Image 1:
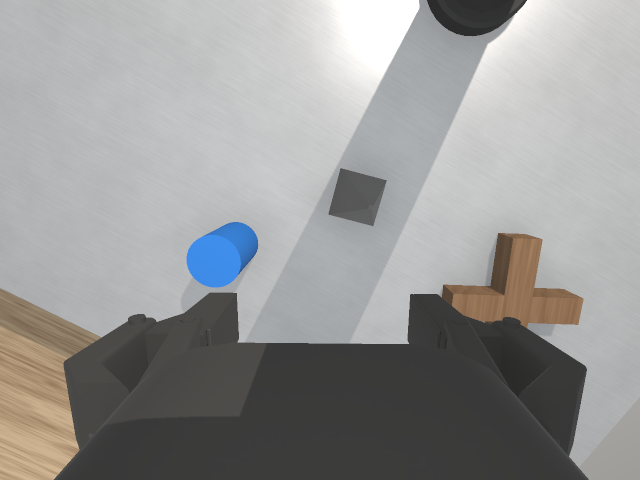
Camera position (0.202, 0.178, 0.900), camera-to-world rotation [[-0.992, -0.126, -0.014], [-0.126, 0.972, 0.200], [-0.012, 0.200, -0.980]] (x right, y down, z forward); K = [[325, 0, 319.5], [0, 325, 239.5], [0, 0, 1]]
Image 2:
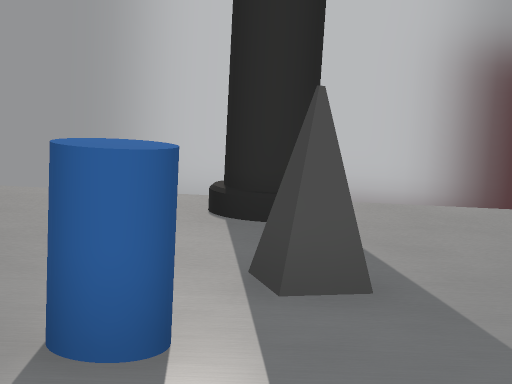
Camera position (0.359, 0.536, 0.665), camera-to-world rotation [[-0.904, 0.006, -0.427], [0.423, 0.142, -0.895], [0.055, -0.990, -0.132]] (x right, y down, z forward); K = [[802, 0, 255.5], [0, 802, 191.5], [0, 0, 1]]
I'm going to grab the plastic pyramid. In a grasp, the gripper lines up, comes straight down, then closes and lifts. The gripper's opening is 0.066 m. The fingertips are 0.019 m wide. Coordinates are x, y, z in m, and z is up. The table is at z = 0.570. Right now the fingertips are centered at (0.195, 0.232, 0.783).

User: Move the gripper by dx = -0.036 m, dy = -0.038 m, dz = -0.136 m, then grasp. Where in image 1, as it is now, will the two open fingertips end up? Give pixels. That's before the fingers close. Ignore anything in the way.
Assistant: (332, 200) and (417, 201)

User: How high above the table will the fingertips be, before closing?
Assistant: 0.076 m

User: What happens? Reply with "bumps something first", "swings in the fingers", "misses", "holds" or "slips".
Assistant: holds

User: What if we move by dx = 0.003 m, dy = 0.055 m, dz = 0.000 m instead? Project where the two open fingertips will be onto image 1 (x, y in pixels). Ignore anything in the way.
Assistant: (220, 436) and (377, 438)

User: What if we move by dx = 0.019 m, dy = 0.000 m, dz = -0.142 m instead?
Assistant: (259, 238) and (340, 238)

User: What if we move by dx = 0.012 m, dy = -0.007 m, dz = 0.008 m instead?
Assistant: (201, 303) and (385, 304)

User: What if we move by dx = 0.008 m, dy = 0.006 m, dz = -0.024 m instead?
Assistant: (233, 303) and (375, 304)

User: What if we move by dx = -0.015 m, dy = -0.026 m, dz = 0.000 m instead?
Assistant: (284, 257) and (462, 258)

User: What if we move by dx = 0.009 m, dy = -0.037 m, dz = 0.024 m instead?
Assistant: (195, 230) and (420, 231)

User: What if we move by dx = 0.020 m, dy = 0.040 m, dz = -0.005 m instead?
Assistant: (187, 391) and (343, 393)

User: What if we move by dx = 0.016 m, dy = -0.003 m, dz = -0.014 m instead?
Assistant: (209, 290) and (364, 291)
